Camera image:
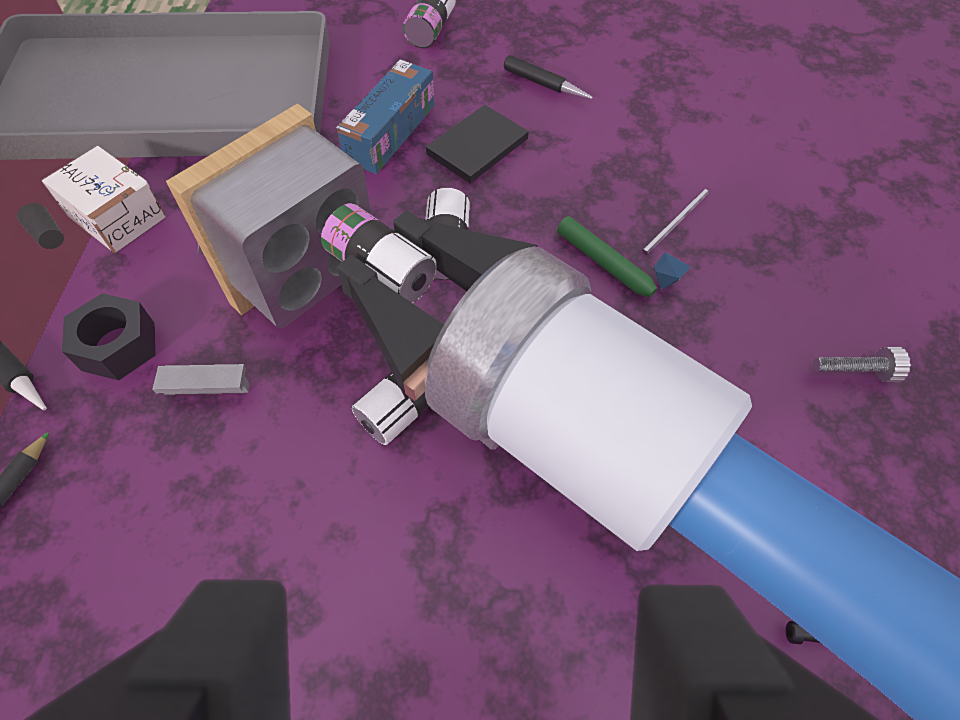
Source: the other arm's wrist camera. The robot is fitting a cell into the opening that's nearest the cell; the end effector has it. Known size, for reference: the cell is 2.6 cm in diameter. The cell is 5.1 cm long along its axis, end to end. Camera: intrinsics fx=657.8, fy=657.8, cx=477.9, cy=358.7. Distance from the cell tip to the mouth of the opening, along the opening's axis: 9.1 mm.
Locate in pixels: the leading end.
(341, 227)

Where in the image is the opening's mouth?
(337, 212)

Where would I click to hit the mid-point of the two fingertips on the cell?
(375, 251)

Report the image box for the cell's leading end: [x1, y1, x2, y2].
[320, 203, 361, 251]

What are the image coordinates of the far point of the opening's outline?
(350, 223)

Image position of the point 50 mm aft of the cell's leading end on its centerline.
(418, 281)

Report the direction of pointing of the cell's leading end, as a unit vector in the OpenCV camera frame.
[-0.76, -0.55, 0.33]

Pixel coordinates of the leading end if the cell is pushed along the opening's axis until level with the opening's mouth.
(329, 217)

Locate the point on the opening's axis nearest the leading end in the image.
(350, 222)

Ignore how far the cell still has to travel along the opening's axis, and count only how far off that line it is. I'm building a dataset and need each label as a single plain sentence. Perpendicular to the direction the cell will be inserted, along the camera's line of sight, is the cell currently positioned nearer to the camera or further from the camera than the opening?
It is positioned nearer to the camera.

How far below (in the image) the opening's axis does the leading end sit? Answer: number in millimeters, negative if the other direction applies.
4.5

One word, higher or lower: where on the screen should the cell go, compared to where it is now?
higher

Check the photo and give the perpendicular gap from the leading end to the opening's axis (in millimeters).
5.5 mm
